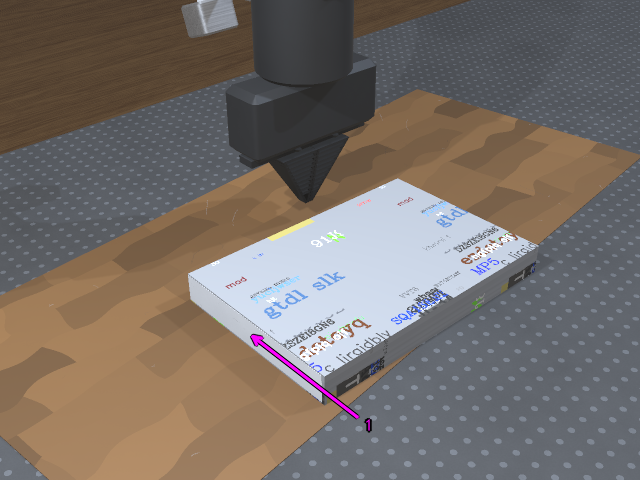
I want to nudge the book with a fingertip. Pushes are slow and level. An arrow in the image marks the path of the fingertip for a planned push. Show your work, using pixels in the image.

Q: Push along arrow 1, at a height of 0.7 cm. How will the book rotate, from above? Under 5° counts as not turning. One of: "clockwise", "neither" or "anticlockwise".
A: Center of mass: (367, 272)
Path: (357, 416) to (252, 336)
Looking along the push, its line passes 9.1 cm left of the center of mass.
Pushing on the left turns it clockwise.
Answer: clockwise
